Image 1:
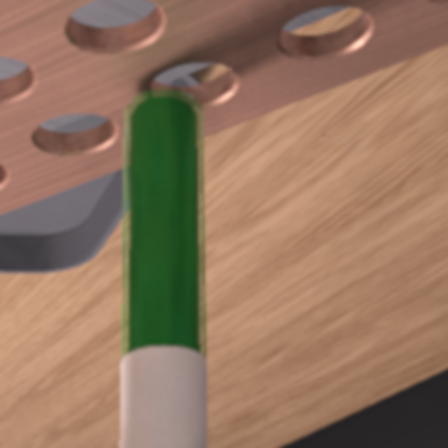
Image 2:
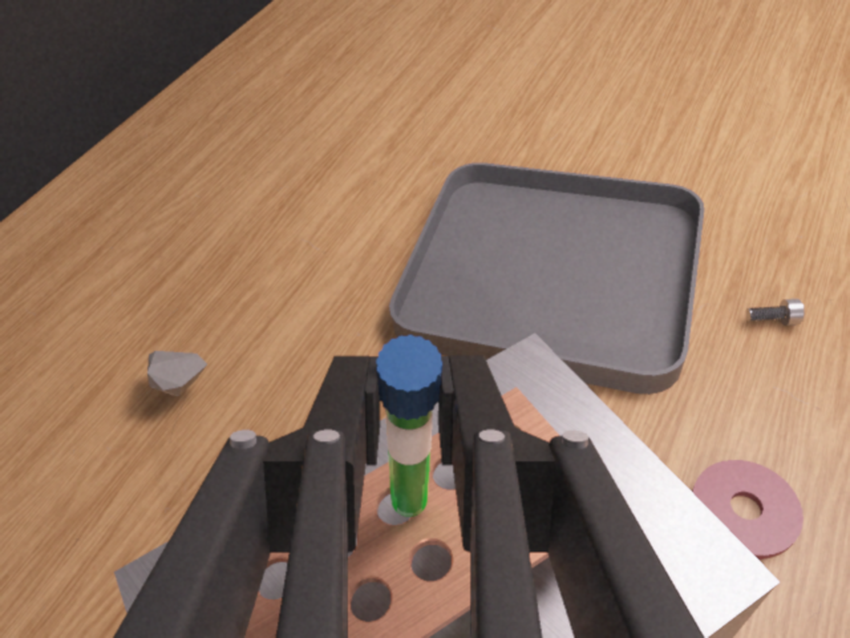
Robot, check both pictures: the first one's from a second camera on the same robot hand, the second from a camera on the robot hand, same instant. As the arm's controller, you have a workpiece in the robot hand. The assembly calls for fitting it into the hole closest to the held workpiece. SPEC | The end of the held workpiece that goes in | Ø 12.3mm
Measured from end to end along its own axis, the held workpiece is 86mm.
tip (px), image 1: (164, 109)
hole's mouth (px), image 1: (193, 87)
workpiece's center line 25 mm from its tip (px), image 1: (164, 254)
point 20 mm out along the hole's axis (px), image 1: (209, 205)
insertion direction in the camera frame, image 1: [-0.11, -0.96, 0.24]
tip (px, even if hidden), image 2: (409, 500)
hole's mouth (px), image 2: (395, 505)
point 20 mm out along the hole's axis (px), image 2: (387, 477)
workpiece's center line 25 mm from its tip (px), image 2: (409, 469)
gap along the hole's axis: 3 mm
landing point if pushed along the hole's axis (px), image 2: (410, 504)
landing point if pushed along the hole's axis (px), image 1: (161, 91)
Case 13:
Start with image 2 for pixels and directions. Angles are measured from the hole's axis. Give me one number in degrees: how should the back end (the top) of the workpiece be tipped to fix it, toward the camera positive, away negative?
-6°
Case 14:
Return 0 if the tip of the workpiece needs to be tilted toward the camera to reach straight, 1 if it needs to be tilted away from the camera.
0
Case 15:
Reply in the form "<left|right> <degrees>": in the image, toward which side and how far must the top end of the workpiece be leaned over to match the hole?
left 5
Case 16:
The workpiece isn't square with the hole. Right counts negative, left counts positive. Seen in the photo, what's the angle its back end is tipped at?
-5°
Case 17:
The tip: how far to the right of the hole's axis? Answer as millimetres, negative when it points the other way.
5
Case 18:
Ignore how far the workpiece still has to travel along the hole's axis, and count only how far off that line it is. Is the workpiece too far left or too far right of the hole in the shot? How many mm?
Right, 5 mm
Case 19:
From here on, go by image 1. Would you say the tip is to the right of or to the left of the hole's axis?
left
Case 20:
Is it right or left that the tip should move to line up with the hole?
right
